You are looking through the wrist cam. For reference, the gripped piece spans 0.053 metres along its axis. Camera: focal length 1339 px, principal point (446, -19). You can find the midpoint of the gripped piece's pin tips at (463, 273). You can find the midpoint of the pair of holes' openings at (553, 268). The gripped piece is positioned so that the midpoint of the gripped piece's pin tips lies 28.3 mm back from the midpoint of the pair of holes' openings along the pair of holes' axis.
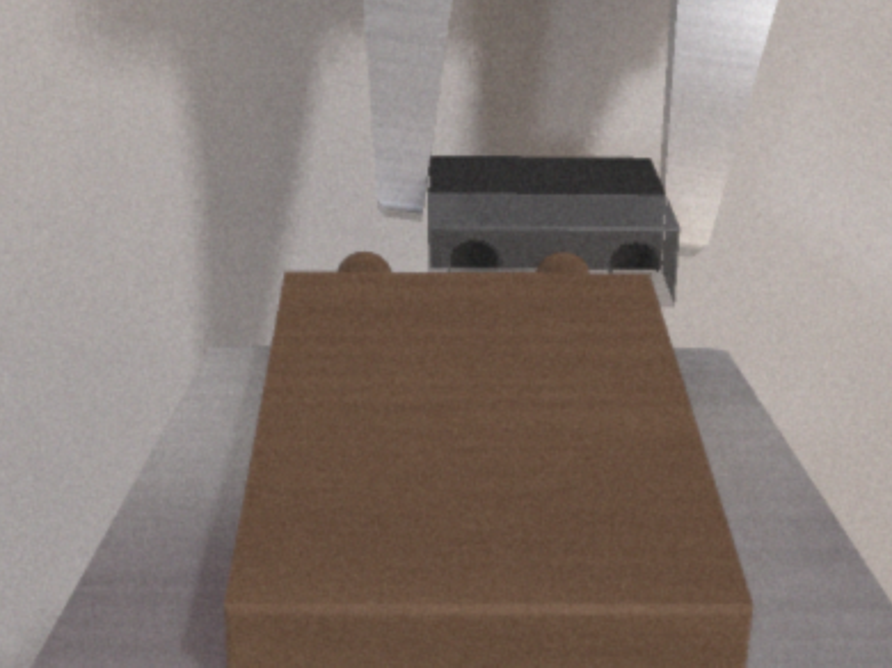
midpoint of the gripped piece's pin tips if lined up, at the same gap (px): (578, 390)
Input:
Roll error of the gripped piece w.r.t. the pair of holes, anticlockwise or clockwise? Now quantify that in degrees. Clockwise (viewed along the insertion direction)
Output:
0.0°
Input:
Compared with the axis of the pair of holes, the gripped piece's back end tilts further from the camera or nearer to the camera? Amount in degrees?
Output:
3.4° further
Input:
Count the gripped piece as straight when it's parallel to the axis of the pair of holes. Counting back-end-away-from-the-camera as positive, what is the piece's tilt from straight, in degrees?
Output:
3.4 degrees
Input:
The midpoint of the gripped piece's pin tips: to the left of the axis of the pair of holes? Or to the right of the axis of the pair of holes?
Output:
left
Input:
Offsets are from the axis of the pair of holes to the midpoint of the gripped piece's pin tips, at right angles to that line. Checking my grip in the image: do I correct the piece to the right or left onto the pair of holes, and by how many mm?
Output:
Right, 10.4 mm
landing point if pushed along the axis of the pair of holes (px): (457, 167)
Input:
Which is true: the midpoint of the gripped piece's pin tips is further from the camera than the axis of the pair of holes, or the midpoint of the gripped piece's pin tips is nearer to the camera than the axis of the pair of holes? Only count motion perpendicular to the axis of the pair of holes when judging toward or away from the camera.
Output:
nearer
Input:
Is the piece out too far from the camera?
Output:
No
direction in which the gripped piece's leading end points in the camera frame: [-0.02, -0.32, 0.95]
